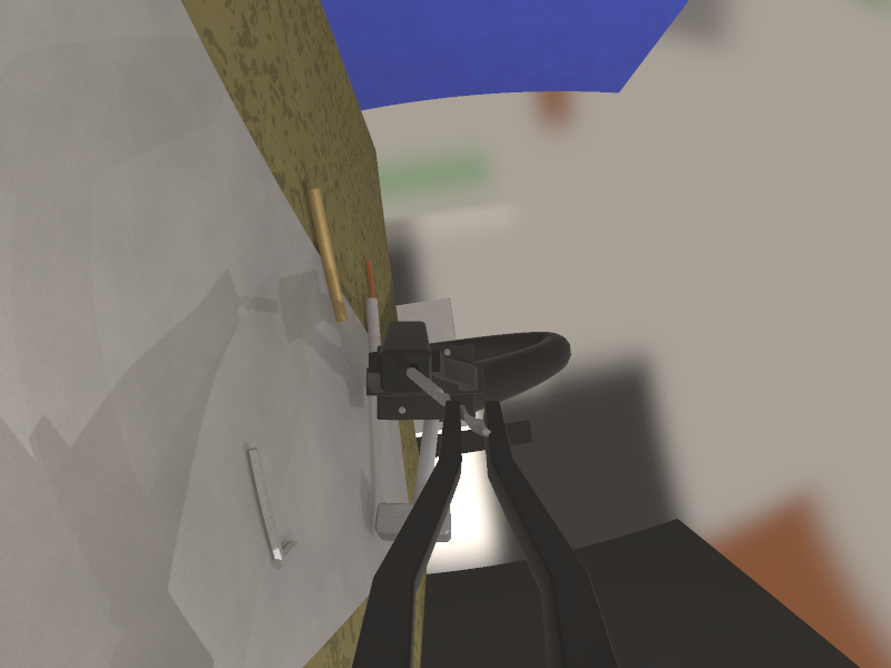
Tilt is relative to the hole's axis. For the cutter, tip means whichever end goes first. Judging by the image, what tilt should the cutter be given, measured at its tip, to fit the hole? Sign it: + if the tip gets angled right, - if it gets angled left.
22°
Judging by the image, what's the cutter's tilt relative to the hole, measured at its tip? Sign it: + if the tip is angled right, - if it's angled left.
-22°
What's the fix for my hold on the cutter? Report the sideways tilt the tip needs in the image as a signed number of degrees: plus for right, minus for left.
22°
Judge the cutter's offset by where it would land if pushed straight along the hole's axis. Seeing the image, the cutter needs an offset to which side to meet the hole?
The right
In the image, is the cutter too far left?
Yes
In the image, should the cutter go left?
No
